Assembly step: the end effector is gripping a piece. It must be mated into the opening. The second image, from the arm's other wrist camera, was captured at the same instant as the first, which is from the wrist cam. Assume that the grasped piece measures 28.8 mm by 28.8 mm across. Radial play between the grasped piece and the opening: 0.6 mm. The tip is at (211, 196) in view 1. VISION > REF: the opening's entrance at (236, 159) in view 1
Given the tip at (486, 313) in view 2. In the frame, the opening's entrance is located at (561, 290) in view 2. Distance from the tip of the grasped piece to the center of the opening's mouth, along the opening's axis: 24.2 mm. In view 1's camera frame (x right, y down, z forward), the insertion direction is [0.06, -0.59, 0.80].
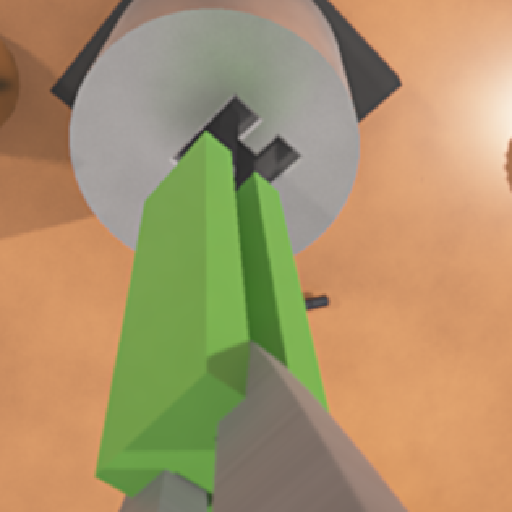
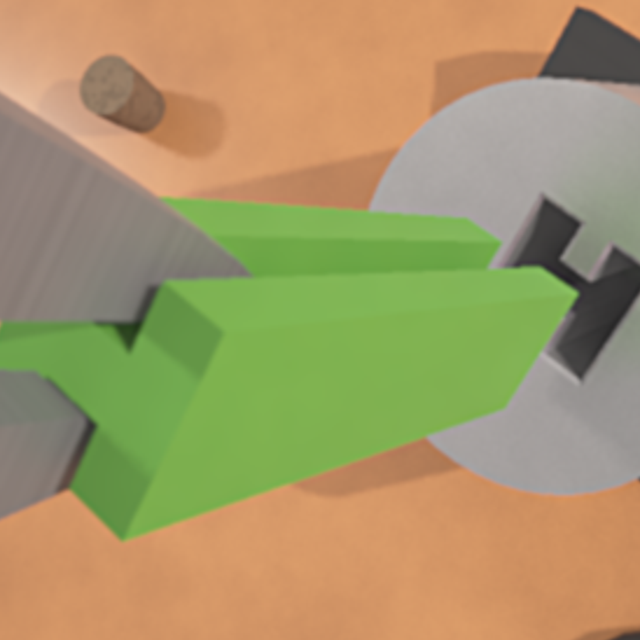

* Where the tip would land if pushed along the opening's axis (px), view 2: (534, 296)
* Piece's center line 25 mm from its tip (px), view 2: (431, 320)
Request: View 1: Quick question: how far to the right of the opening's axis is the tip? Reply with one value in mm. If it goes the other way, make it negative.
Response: -6.6
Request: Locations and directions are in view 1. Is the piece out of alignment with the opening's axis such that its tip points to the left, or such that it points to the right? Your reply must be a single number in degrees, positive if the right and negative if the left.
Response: -4
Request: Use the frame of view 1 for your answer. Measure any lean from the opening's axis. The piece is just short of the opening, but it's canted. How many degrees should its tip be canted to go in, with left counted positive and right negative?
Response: -4°
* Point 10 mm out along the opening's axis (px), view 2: (542, 297)
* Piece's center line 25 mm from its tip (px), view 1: (211, 233)
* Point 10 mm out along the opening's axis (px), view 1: (235, 173)
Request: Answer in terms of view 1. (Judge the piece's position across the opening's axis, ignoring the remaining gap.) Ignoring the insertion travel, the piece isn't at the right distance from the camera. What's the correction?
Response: Bring it closer to the camera.
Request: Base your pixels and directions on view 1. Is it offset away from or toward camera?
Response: Away
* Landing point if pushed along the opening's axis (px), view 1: (215, 160)
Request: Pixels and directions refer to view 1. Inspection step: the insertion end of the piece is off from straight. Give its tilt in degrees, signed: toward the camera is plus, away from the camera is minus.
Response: -6°
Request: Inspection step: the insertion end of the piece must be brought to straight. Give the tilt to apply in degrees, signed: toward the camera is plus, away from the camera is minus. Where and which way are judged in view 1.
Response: 6°
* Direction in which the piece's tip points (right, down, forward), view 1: [-0.01, -0.51, 0.86]
